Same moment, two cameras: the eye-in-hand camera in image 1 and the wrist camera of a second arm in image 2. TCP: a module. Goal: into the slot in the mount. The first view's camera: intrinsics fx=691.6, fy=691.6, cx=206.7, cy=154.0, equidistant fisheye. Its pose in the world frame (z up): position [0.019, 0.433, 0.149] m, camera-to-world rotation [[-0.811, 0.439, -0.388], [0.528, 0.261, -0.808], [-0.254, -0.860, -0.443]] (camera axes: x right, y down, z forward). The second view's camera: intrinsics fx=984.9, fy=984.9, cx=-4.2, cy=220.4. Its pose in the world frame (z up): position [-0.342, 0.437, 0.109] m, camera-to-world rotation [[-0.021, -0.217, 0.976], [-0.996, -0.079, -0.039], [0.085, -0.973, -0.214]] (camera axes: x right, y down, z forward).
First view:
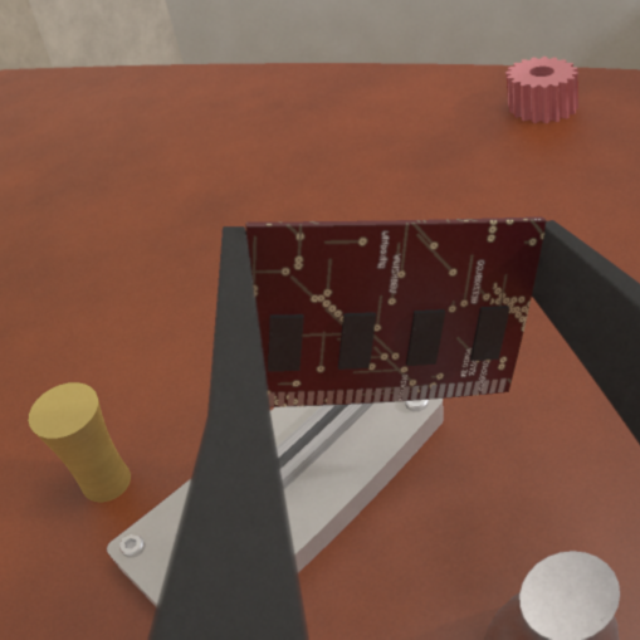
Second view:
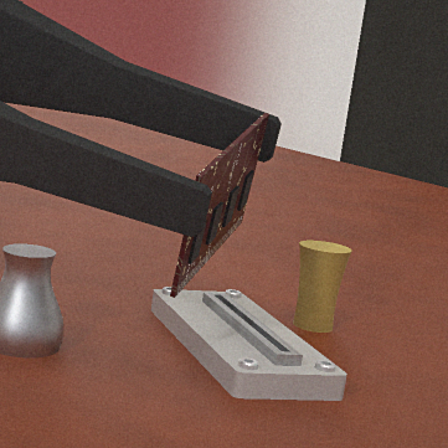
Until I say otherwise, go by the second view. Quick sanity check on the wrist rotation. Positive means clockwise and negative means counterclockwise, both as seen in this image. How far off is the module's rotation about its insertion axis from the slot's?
39°
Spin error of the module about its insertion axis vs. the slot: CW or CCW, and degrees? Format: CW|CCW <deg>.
CW 39
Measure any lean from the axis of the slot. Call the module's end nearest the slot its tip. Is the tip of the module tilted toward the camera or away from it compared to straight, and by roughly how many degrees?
Away from the camera, 17°
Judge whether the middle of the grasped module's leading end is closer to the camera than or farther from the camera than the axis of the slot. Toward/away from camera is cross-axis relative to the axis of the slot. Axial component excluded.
closer
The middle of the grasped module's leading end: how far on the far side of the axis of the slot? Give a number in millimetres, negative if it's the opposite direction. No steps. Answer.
-20.4
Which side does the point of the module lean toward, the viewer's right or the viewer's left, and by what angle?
The viewer's left, 5°
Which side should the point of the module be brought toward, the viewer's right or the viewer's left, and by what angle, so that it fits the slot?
The viewer's right, 5°
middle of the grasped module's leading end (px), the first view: (380, 401)
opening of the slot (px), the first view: (285, 458)
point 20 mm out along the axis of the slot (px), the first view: (269, 406)
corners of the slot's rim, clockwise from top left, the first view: (190, 533), (359, 381), (368, 385), (198, 540)
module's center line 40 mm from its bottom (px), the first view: (404, 225)
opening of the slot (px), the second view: (248, 320)
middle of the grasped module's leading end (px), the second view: (208, 257)
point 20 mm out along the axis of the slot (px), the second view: (256, 264)
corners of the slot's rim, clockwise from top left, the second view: (213, 294), (220, 294), (290, 351), (281, 351)
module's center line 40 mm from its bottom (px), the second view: (235, 144)
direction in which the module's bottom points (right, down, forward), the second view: [-0.09, 0.86, 0.50]
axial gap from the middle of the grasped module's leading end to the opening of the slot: 24.6 mm
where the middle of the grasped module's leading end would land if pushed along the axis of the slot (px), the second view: (198, 330)
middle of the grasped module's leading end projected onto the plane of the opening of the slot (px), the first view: (389, 467)
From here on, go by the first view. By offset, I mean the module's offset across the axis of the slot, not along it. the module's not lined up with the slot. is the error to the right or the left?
to the right
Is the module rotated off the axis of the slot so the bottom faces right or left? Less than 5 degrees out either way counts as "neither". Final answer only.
left
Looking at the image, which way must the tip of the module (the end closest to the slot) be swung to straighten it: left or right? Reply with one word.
right
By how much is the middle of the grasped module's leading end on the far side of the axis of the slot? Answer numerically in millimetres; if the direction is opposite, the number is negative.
-10.1
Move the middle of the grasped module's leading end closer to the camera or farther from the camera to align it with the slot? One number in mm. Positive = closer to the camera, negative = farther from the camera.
-10.1
